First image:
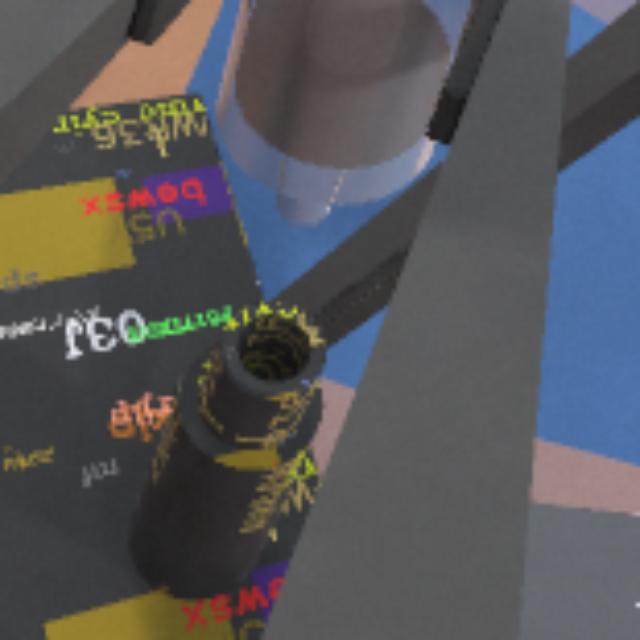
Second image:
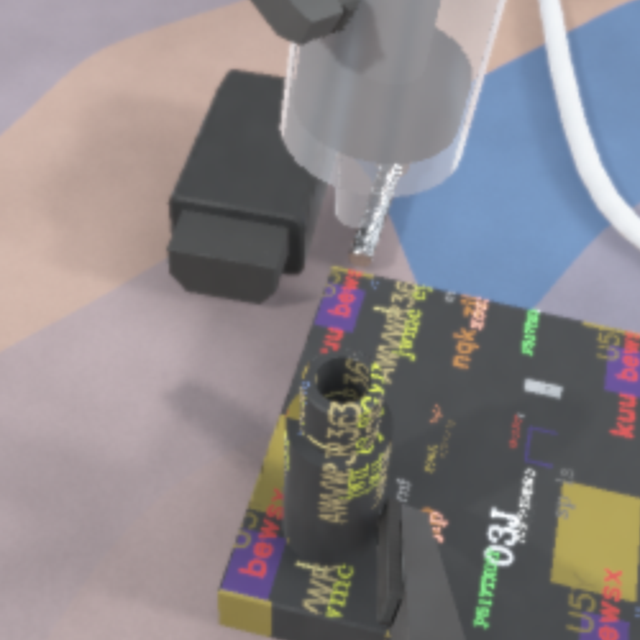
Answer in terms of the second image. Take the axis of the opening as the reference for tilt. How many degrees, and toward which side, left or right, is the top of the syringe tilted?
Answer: 5 degrees, right
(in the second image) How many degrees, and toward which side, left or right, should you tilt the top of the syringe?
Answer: 5 degrees, left
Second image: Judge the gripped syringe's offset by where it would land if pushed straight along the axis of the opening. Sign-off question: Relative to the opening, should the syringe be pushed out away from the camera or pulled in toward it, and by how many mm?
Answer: In toward the camera, 3.9 mm
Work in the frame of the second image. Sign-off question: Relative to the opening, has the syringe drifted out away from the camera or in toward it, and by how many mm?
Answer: Out away from the camera, 3.9 mm
